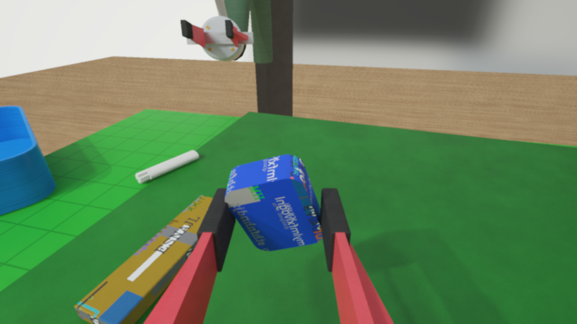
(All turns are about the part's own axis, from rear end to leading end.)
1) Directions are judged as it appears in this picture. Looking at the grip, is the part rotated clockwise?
no
